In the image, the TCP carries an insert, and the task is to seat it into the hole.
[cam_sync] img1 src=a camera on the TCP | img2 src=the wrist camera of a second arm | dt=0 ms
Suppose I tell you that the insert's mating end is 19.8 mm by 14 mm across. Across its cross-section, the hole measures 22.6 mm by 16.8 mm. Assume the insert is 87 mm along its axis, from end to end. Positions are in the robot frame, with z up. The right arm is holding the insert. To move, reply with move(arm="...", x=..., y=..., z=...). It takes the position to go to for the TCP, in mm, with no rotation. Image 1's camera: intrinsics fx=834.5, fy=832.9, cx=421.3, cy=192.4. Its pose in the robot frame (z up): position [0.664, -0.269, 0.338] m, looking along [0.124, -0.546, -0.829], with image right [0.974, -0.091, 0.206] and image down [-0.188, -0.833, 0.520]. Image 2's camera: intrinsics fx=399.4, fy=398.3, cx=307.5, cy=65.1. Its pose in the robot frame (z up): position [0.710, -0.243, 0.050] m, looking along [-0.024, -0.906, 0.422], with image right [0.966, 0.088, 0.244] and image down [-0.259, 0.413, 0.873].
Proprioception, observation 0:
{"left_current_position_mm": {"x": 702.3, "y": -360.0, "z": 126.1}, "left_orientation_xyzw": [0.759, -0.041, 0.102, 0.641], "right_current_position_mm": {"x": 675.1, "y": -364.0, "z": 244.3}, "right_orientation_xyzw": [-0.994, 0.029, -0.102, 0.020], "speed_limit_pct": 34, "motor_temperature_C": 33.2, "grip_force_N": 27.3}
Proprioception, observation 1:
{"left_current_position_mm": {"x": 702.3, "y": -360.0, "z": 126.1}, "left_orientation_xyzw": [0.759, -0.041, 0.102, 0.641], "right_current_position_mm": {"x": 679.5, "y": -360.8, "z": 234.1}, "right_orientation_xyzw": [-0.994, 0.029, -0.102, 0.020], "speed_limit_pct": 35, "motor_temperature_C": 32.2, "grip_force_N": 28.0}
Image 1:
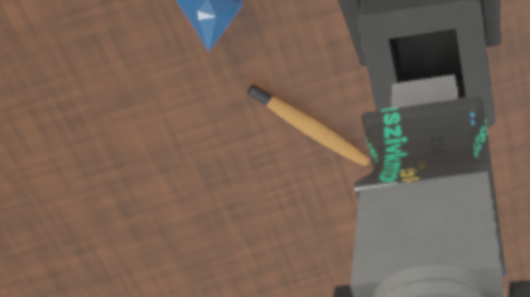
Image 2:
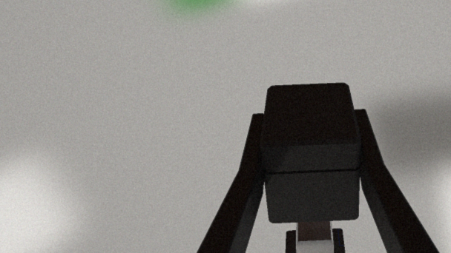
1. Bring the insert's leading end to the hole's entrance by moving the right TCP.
move(arm="right", x=683.5, y=-360.1, z=215.1)

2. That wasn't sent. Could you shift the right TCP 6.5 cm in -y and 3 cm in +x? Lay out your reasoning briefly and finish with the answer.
Now at {"x": 679.5, "y": -360.8, "z": 234.1}
Move by {"x": 30.0, "y": -65.0, "z": 0.0}
x: 679.5 + 30.0 = 709.5
y: -360.8 - 65.0 = -425.8
z: 234.1 + 0.0 = 234.1
Answer: move(arm="right", x=709.5, y=-425.8, z=234.1)

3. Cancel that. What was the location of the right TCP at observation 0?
{"x": 675.1, "y": -364.0, "z": 244.3}

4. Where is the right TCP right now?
{"x": 679.5, "y": -360.8, "z": 234.1}
